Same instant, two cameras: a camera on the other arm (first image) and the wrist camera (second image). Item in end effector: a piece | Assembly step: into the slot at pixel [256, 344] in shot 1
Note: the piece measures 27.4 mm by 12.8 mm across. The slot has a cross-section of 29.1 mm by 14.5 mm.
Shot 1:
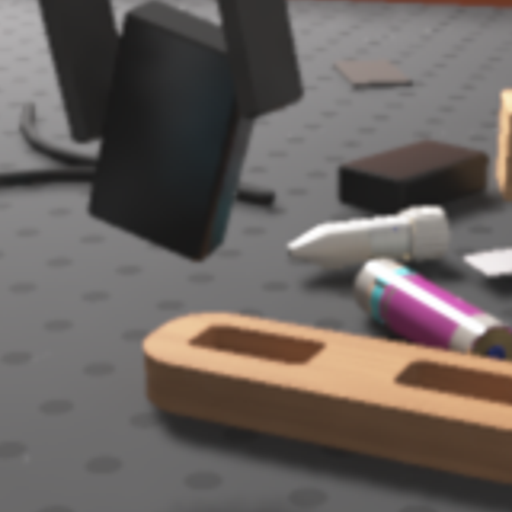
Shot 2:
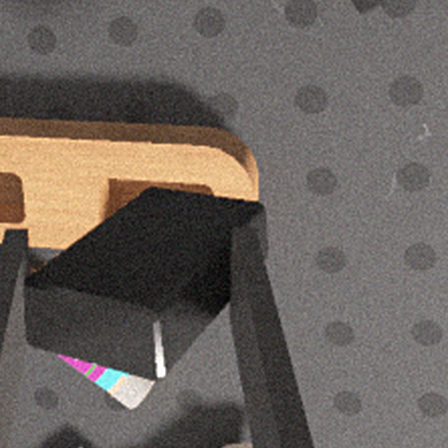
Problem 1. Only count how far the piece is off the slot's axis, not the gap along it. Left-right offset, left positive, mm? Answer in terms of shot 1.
21.0 mm
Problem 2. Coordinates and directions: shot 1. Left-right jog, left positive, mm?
-21.0 mm
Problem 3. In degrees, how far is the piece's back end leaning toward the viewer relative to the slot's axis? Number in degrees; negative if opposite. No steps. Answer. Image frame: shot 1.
+11.0
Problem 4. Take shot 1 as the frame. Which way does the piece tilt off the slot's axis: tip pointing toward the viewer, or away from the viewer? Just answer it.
away
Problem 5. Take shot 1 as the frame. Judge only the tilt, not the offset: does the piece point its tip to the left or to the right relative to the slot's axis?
left
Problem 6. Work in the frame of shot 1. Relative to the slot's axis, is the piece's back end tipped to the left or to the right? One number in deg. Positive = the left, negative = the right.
-13.9
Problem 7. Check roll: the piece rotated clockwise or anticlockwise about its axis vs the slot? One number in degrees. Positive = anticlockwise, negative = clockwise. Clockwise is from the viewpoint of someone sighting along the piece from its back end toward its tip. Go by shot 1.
+4.0
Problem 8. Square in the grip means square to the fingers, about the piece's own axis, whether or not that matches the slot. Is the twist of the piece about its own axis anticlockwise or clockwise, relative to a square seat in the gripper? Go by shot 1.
anticlockwise
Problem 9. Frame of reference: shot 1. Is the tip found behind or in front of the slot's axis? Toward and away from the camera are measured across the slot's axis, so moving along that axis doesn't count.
in front
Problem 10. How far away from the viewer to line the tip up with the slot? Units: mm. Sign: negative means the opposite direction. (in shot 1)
+2.9
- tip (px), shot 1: [154, 229]
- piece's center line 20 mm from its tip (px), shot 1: [174, 143]
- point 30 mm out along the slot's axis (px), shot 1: [254, 212]
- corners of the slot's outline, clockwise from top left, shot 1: [182, 344], [213, 322], [330, 343], [303, 367]
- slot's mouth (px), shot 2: [155, 208]
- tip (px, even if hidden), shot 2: [206, 221]
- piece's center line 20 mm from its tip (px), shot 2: [158, 264]
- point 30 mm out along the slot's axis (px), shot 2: [126, 275]
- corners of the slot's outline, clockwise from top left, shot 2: [96, 177], [213, 184], [215, 239], [99, 230]
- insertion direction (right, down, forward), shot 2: [0.23, -0.30, 0.92]
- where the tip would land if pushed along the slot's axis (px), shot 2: [223, 164]
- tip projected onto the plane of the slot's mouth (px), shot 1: [160, 351]
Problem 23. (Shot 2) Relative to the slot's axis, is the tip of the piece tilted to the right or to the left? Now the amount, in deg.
right, 17.3 deg
